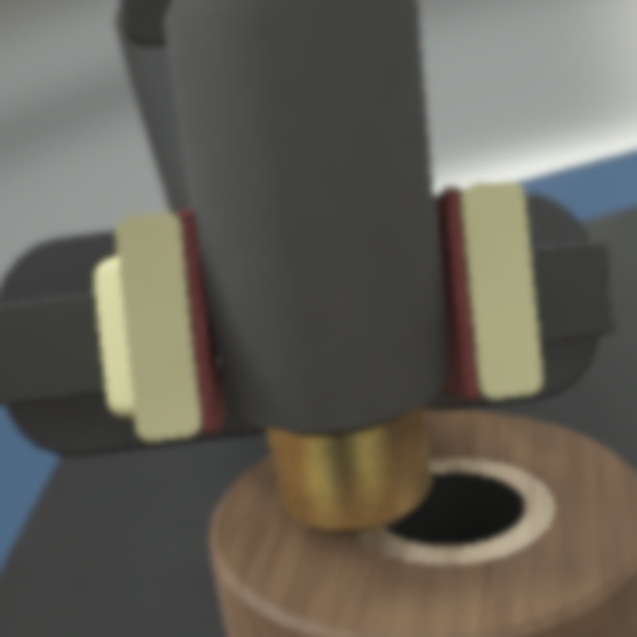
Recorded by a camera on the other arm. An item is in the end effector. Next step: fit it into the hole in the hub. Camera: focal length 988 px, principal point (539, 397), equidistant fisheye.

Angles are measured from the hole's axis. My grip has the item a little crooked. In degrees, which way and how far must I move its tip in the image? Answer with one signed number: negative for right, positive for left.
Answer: 3°

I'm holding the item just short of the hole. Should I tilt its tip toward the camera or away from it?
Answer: Toward the camera.

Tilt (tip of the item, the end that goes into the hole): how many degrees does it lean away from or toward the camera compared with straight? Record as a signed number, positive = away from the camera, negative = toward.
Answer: 2°

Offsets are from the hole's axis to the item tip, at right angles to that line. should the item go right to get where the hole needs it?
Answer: yes

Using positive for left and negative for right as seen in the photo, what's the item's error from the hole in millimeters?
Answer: +9 mm

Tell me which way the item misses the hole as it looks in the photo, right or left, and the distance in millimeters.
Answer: Left, 9 millimeters

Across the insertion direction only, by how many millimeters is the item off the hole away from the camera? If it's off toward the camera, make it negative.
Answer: -1 mm

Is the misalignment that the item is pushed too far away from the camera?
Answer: No
